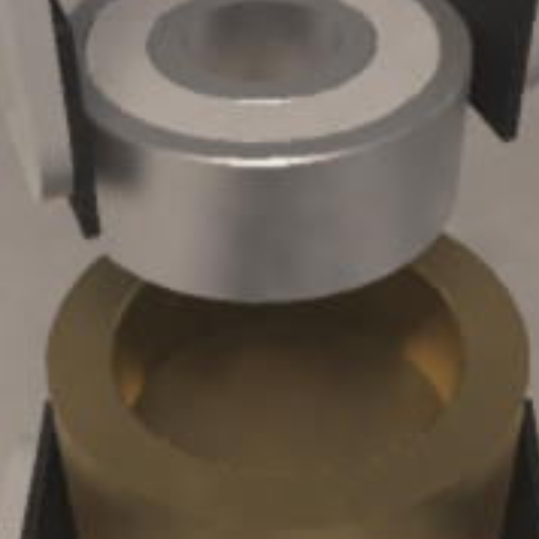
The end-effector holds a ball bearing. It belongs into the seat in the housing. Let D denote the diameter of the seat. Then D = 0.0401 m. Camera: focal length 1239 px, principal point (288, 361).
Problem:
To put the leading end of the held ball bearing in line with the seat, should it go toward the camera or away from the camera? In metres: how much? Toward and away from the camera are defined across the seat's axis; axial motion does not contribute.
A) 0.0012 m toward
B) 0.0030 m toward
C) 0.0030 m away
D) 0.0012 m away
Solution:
A

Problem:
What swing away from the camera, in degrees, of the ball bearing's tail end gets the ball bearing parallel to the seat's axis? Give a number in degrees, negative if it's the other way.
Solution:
0
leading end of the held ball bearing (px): (264, 174)
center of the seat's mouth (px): (287, 337)
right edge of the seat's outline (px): (462, 335)
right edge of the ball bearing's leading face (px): (456, 171)
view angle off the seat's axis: 47 degrees
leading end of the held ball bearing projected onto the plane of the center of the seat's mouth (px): (268, 331)
